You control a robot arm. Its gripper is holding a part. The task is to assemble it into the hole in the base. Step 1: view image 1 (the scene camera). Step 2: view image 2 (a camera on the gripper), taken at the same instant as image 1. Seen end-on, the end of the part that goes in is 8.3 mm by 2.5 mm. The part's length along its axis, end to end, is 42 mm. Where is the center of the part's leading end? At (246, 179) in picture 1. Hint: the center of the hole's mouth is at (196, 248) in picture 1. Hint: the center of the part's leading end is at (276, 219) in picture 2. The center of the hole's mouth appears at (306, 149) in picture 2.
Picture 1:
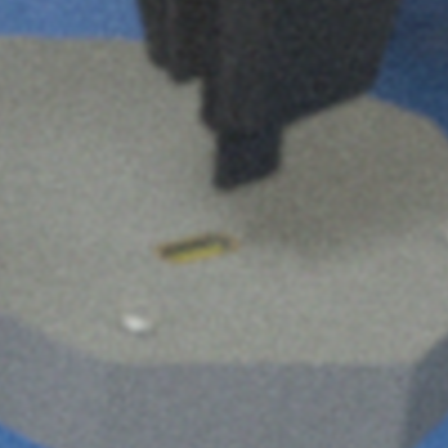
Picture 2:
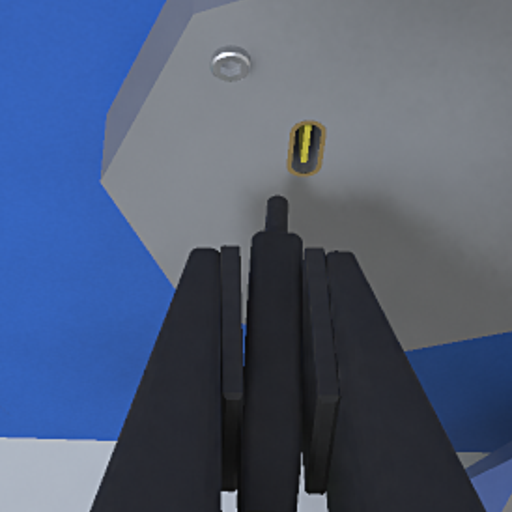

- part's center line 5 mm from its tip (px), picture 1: (249, 138)
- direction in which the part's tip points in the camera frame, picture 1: [-0.01, 0.91, 0.42]
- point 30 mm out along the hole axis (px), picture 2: (320, 357)
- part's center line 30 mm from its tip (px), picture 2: (269, 429)
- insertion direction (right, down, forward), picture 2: [0.04, -0.75, 0.66]
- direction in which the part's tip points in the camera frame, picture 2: [0.10, -0.66, 0.74]
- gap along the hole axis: 9.8 mm
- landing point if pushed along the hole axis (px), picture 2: (273, 158)
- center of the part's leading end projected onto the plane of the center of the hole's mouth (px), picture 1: (233, 262)
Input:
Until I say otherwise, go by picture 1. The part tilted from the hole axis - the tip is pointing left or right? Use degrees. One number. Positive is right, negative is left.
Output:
3
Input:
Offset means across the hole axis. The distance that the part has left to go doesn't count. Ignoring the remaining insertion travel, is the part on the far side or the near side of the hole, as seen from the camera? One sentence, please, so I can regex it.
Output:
It is on the near side.
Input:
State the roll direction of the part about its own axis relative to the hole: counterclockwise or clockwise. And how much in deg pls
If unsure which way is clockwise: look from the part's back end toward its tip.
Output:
0 degrees
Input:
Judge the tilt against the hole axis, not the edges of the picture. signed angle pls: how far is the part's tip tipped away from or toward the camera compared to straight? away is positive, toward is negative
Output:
+7°
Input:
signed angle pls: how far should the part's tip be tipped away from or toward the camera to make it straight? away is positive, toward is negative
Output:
-7°
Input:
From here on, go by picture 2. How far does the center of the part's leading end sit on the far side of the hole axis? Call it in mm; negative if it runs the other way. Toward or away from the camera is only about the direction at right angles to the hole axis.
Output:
1.4
